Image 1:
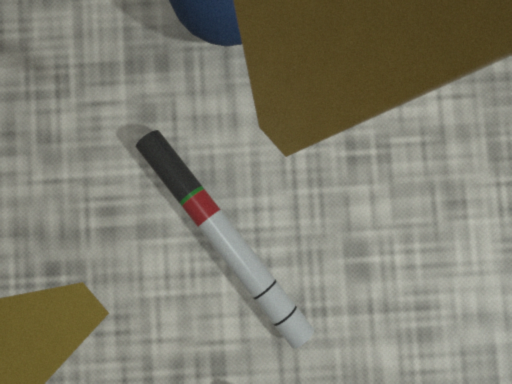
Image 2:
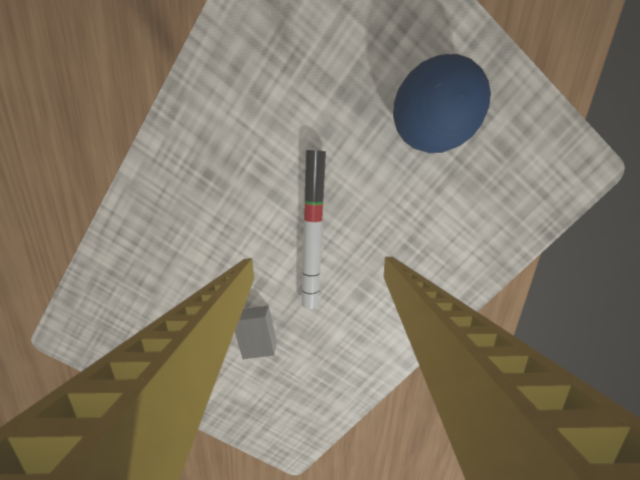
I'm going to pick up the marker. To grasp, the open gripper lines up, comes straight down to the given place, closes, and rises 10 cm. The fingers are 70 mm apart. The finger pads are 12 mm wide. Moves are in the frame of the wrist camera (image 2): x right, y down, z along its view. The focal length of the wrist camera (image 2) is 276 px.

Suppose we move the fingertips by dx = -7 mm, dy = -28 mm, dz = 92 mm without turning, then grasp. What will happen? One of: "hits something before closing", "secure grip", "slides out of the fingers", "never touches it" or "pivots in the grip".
secure grip

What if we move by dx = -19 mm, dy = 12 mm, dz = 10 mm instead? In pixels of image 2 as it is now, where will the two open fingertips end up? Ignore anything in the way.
(224, 288) and (346, 286)

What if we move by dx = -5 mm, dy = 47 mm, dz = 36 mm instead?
(258, 333) and (363, 331)
